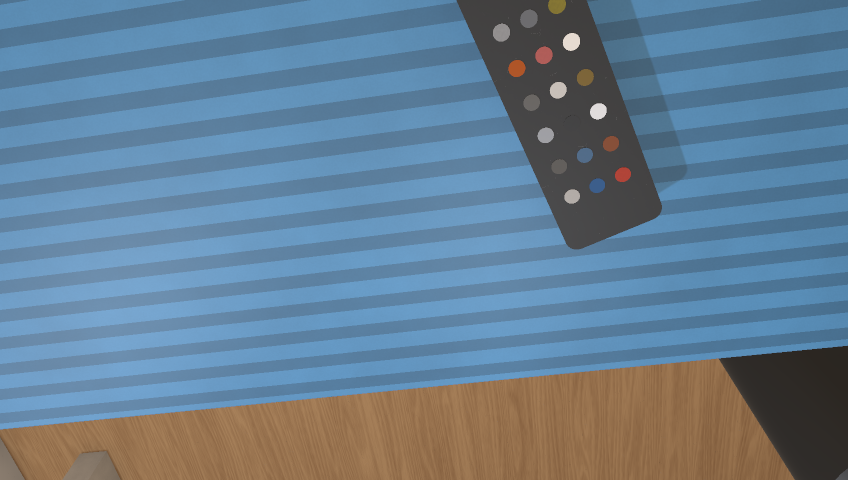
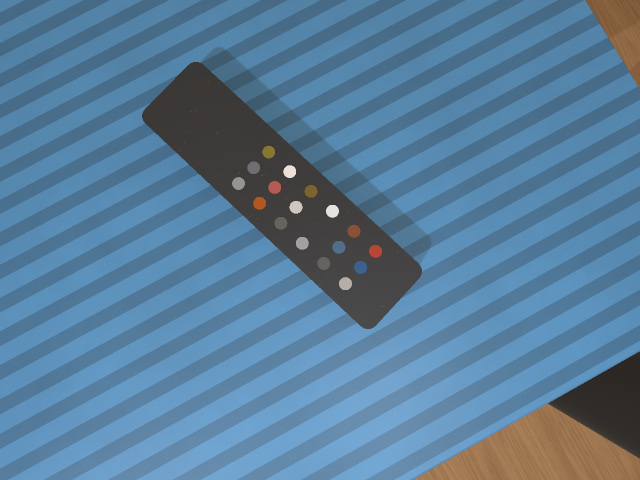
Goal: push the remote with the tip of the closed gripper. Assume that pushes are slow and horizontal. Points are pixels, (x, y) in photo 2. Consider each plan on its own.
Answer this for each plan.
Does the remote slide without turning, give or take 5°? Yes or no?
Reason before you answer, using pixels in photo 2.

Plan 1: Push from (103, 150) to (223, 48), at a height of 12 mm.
Center of mass: (281, 195)
Looking along the push, its line passes 86 mm left of the center of mass.
Pushing on the left turns it clockwise.
Answer: No

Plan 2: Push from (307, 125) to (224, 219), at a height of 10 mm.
Center of mass: (281, 195)
Looking along the push, its line passes 15 mm right of the center of mass.
Pushing on the right turns it counterclockwise.
Answer: No

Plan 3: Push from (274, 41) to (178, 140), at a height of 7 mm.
Center of mass: (281, 195)
Looking along the push, its line passes 66 mm right of the center of mass.
Pushing on the right turns it counterclockwise.
Answer: No

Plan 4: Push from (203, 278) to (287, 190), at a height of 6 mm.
Center of mass: (281, 195)
The line of the push goes through the center of mass.
That leaves almost no lever to turn it.
Answer: Yes

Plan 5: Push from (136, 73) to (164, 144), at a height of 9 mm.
Center of mass: (281, 195)
Looking along the push, its line passes 51 mm right of the center of mass.
Pushing on the right turns it counterclockwise.
Answer: No

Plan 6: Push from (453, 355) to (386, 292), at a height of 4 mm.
Center of mass: (281, 195)
The line of the push goes through the center of mass.
That leaves almost no lever to turn it.
Answer: Yes

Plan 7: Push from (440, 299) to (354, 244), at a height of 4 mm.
Center of mass: (281, 195)
The line of the push goes through the center of mass.
That leaves almost no lever to turn it.
Answer: Yes

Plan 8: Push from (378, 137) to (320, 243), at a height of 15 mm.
Center of mass: (281, 195)
Looking along the push, its line passes 33 mm left of the center of mass.
Pushing on the left turns it clockwise.
Answer: No
